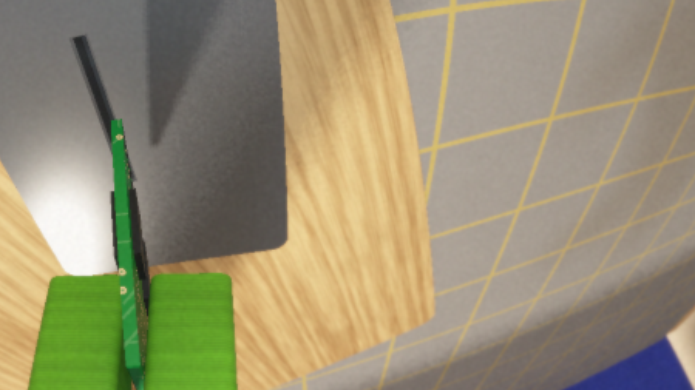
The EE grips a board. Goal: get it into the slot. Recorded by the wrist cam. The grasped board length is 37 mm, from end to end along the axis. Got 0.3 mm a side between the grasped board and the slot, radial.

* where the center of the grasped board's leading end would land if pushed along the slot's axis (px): (130, 137)
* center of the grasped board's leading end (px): (128, 186)
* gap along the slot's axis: 12.8 mm
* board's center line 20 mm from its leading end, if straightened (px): (126, 283)

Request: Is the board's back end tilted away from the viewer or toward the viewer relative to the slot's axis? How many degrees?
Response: away, 7°

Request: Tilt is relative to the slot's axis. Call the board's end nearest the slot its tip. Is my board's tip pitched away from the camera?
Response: No.

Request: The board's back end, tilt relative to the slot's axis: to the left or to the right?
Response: right
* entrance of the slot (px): (106, 116)

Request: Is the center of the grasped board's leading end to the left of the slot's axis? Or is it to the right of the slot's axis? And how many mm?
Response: right, 4.6 mm

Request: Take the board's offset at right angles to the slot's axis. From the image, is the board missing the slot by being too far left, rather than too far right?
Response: No

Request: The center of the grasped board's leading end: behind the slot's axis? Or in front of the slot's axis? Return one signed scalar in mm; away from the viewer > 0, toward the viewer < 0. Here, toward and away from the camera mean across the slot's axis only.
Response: 4.8

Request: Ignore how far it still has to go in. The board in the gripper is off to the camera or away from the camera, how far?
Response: Away from the camera, 4.8 mm.

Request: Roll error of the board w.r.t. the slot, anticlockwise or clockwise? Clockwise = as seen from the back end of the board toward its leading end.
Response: clockwise
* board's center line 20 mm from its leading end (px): (136, 292)
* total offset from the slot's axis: 6.6 mm
